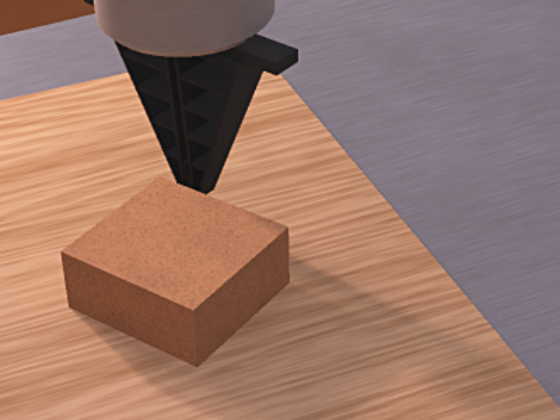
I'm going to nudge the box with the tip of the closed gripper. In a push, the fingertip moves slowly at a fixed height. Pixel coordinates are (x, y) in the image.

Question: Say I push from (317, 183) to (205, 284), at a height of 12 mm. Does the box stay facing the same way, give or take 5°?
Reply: No
